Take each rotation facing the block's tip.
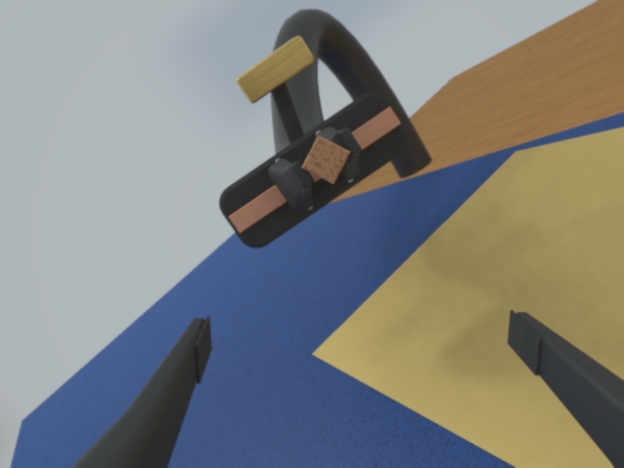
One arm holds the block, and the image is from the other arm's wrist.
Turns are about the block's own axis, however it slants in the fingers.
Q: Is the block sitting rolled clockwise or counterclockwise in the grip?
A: Counterclockwise
